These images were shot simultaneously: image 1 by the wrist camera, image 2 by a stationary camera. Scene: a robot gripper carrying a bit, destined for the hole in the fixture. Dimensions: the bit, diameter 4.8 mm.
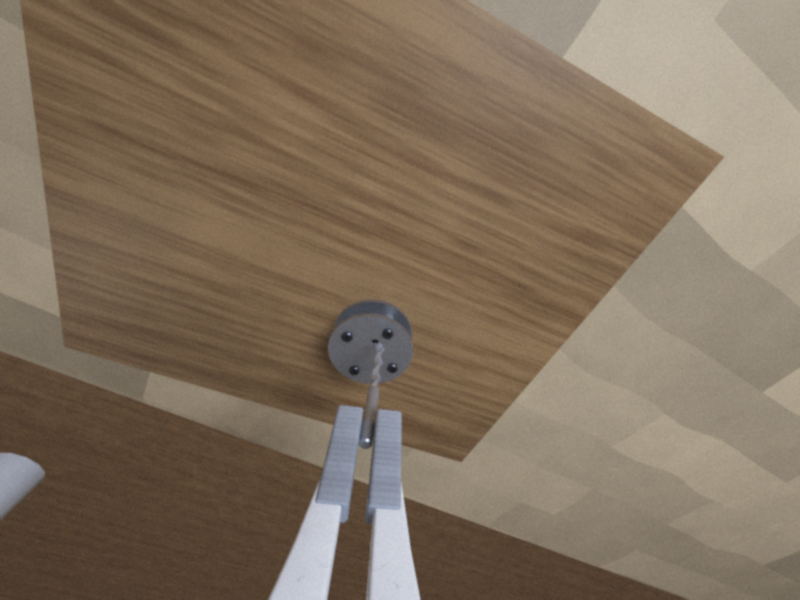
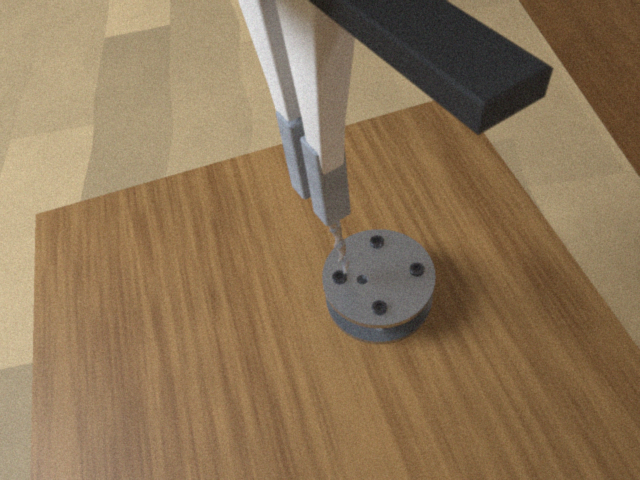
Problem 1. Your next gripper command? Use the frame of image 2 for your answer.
Tilt the bit's tail end 4° right and 4° to the far side, pivoting on its leading end. Shift the bit 7 mm right. Then guide it straight in.
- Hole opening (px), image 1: (374, 342)
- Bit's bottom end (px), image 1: (380, 345)
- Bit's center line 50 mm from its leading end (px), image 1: (369, 414)
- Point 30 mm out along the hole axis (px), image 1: (369, 379)
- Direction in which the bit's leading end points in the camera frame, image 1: [0.02, -0.39, 0.92]
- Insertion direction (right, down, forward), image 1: [0.01, -0.48, 0.88]
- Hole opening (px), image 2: (362, 279)
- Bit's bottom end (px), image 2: (346, 268)
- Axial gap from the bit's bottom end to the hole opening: 10 mm
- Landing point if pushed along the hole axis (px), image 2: (347, 280)
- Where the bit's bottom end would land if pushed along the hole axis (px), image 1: (381, 335)
